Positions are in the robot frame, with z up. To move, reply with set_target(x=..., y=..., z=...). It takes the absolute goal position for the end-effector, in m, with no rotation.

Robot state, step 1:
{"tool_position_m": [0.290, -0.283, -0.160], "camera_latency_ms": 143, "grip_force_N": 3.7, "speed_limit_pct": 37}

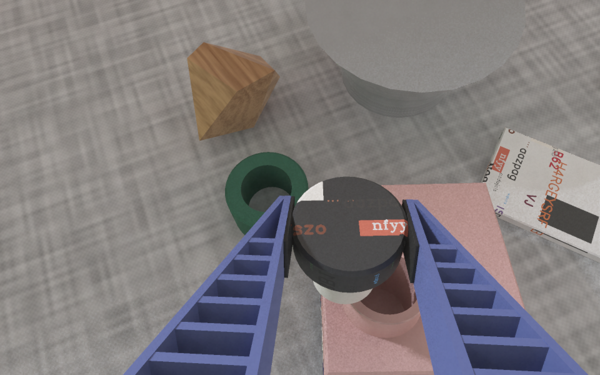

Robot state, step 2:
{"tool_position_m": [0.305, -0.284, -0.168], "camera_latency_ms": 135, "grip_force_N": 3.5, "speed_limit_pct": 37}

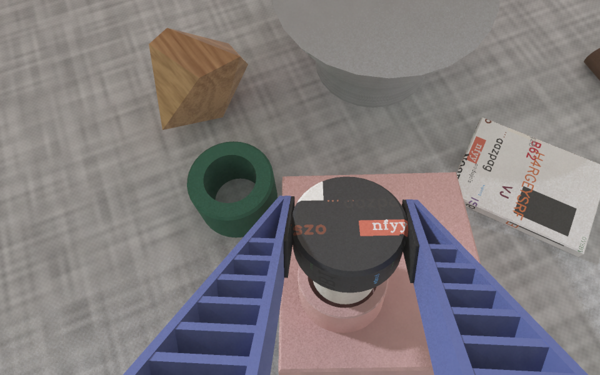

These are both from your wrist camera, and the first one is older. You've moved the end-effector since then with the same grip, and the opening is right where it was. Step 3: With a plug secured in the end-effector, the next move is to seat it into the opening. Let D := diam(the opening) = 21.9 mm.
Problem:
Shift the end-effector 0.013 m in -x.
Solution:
set_target(x=0.292, y=-0.284, z=-0.168)
